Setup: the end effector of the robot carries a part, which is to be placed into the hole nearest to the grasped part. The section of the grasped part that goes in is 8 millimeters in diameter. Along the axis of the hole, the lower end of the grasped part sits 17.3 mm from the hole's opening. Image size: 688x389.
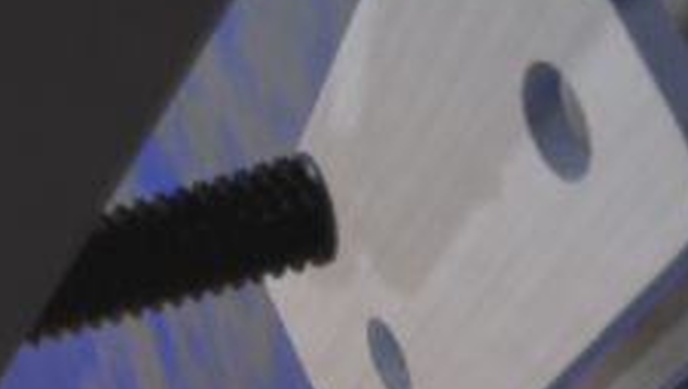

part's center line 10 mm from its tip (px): [172, 248]
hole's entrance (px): [555, 122]
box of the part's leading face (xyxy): [297, 150, 340, 262]
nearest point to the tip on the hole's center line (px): [316, 209]
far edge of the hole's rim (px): [529, 132]
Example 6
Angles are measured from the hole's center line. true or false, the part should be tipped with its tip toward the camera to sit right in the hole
false
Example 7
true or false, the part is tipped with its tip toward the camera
true
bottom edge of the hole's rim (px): [576, 182]
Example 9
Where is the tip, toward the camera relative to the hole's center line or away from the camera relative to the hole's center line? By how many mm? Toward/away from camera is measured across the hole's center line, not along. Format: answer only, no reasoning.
0.6 mm toward
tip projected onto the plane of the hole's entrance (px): [559, 119]
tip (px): [318, 206]
